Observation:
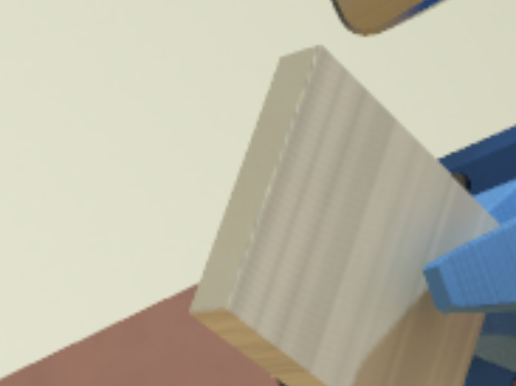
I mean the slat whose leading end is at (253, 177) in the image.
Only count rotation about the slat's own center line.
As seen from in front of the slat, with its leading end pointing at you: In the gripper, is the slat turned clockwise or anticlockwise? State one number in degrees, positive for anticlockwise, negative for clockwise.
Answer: -18
